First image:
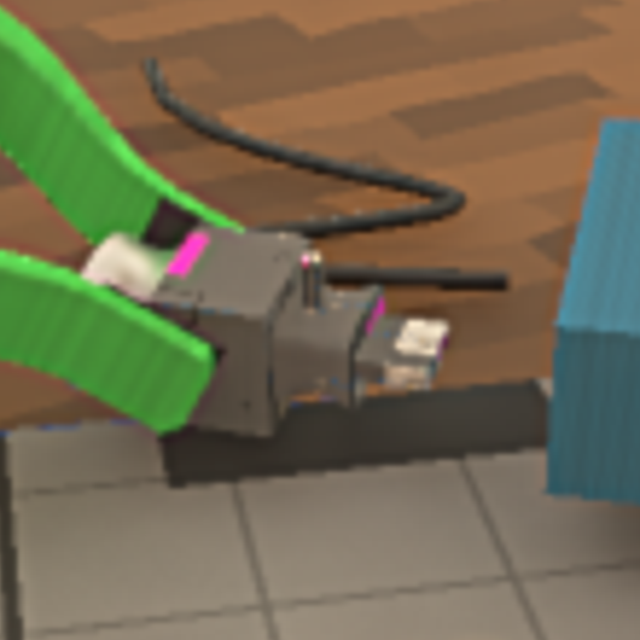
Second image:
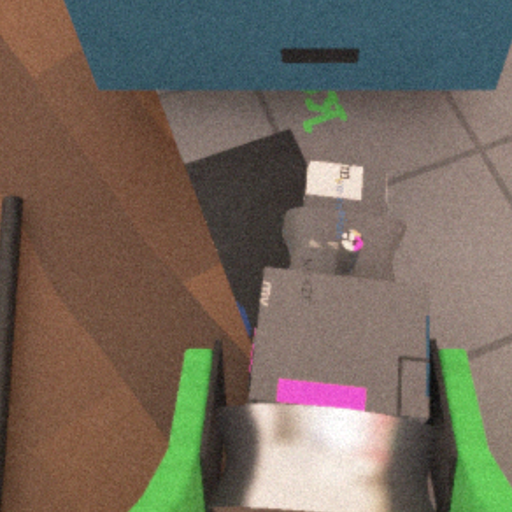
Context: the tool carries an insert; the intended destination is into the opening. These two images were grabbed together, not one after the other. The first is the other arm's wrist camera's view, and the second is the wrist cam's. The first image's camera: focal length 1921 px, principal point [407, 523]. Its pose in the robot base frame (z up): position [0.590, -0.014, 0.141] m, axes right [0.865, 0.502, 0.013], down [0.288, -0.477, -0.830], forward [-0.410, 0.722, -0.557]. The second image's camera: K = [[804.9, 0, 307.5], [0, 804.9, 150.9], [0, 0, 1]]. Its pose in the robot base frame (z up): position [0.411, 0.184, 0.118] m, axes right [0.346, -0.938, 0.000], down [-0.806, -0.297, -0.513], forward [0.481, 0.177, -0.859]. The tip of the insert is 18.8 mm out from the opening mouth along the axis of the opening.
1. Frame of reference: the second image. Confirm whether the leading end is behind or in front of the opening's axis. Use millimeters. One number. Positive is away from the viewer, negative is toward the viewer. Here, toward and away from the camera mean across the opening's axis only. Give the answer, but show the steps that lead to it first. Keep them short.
The second image: leading end at [347, 170], opening at [319, 55]
The first image: leading end at [438, 357], opening at [573, 320]
Let g be the gap along the axis, d the offset away from the second image's camera, and s the offset to the right in the second image
s ≈ 4.1 mm
In the second image it looks 18.4 mm out along the axis: 0.79 g + 0.61 d - 0.01 s = 18.4
In the first image it looks 7.1 mm across the axis (down is positive): 0.9 d + 0.43 s = 7.1
Solving: g = 18.8 mm, d = 5.9 mm
So: 5.9
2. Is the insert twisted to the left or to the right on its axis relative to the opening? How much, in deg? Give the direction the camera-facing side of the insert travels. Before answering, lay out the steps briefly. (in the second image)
Across its leading end, its midline runs from [310, 166] to [384, 175]
Matched to the opening, that would run from [309, 168] to [384, 173]
So it's rolled about 5° to the right
So: right, 5°
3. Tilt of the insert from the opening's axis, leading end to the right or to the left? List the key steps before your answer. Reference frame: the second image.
Leading end at [347, 170]
30 mm back along its center line: [334, 354]
If it were straight, that would be at [352, 355]
The difference has a component of 17.9 px to the left
At about 7.07 px/mm, that's 17.9 / 7.07 = 2.5 mm
Its back end leans asin(2.5 / 30) = 5° that way, so its leading end points to the right
So: right
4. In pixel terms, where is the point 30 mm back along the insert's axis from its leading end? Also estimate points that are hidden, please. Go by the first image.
[241, 329]
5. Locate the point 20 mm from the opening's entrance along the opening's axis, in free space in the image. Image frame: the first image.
[435, 308]
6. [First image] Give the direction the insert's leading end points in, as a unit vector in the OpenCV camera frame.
[0.97, 0.15, -0.20]
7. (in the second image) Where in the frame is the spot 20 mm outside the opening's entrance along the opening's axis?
[320, 159]
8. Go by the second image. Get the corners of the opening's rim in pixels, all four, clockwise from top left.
[280, 47], [359, 47], [358, 62], [281, 62]
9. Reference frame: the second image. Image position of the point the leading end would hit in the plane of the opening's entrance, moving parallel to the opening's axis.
[344, 75]
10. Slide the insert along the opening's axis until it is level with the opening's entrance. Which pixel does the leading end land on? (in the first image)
[567, 369]
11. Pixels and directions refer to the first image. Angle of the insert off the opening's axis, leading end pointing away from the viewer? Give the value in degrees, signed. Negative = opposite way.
-4
